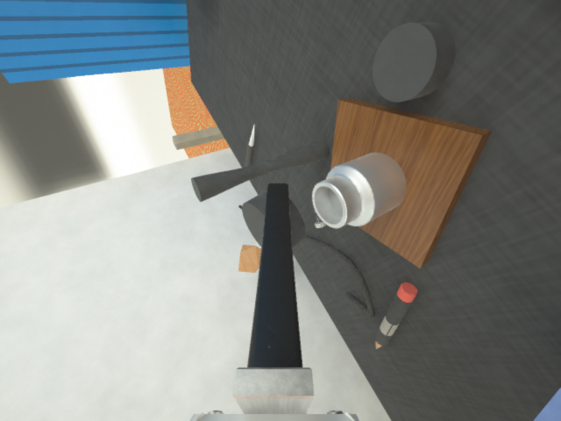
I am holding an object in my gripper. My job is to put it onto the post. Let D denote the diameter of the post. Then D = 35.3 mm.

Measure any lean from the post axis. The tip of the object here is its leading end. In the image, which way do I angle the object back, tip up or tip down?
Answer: Tip down
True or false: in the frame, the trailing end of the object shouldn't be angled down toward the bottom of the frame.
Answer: True
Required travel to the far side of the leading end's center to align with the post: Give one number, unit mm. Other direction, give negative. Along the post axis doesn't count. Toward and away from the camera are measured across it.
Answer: 0
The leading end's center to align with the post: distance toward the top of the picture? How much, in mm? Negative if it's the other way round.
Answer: -6
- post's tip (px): (327, 205)
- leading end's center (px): (284, 215)
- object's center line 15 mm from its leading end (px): (266, 227)
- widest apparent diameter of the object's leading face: 61 px
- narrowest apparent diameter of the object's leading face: 26 px
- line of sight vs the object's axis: 64.7 degrees
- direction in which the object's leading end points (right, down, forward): [0.76, -0.49, 0.42]
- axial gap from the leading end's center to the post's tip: 34 mm
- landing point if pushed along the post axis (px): (323, 198)
